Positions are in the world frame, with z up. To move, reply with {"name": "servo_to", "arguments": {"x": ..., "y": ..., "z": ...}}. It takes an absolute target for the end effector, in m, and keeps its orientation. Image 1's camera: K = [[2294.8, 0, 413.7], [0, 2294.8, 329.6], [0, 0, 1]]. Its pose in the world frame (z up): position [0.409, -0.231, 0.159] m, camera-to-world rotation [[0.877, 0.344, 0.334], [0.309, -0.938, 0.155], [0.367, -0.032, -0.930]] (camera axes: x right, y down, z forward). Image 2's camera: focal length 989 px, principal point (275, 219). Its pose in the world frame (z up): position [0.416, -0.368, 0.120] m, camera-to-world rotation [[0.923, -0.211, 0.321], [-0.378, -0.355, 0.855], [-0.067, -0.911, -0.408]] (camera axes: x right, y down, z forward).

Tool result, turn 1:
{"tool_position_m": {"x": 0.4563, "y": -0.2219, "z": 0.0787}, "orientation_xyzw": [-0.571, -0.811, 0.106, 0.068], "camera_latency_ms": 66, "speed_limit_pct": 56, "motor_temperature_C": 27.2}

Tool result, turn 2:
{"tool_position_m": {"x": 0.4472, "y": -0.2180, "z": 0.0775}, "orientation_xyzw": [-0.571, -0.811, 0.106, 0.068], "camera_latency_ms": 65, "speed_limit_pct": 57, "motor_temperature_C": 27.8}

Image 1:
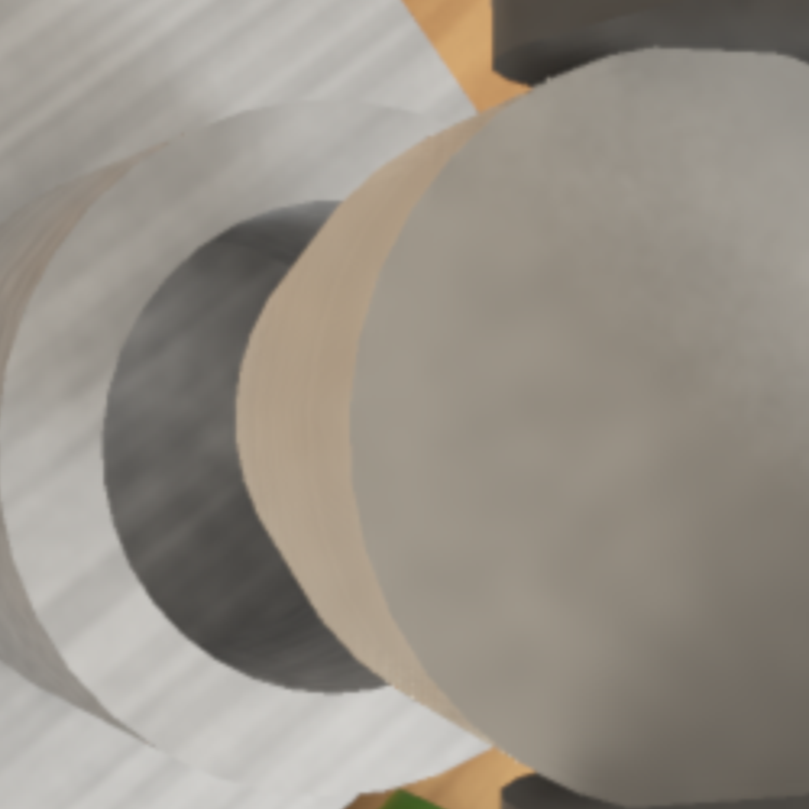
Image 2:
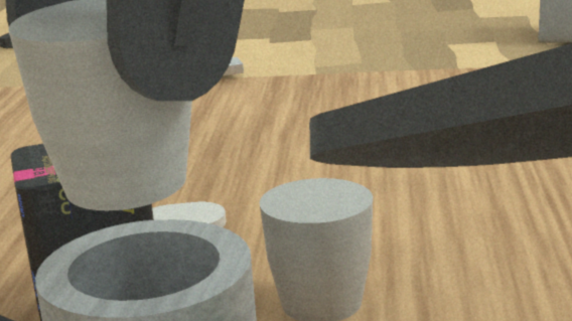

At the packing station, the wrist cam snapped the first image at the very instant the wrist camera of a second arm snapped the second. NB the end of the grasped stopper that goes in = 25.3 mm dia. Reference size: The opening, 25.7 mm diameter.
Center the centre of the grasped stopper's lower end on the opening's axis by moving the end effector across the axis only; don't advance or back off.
{"name": "servo_to", "arguments": {"x": 0.4480, "y": -0.2194, "z": 0.0775}}

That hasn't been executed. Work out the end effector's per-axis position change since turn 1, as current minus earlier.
{"x": -0.0091, "y": 0.0039, "z": -0.0012}

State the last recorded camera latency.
65 ms

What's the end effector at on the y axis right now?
-0.2180 m
